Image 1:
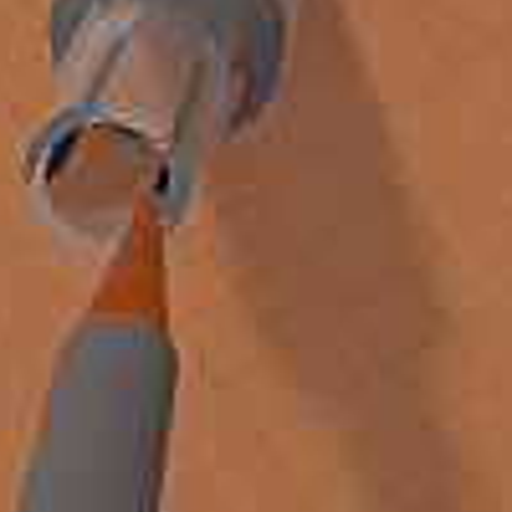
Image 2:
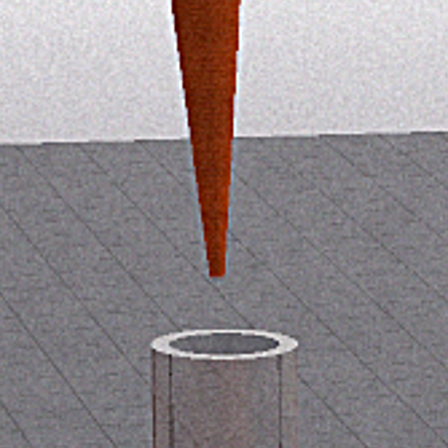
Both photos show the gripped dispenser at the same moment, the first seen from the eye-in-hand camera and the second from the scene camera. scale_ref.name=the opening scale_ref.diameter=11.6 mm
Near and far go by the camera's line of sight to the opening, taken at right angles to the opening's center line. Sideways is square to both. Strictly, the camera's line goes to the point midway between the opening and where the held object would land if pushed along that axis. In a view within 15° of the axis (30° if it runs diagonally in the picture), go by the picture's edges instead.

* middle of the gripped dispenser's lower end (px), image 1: [151, 200]
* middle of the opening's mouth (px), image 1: [106, 181]
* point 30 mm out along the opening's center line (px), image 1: [48, 320]
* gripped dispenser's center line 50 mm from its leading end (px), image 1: [93, 488]
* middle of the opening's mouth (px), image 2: [224, 343]
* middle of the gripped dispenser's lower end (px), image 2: [217, 276]
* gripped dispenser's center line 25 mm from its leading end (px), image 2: [207, 38]
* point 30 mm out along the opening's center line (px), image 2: [220, 60]
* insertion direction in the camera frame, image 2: [-0.02, 0.96, 0.29]
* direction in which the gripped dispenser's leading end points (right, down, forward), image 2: [0.00, 0.94, 0.34]
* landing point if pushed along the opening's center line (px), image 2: [218, 354]
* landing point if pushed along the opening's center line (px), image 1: [163, 166]
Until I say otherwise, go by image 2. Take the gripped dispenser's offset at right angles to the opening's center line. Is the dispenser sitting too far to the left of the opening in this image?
Yes
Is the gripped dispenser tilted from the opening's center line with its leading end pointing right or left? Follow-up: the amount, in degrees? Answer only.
right, 1°
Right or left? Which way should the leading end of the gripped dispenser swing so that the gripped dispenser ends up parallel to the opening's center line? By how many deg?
left, 1°
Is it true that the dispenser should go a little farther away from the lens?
Yes
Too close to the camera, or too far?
Too close.
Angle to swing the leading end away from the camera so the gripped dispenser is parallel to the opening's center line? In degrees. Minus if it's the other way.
-3
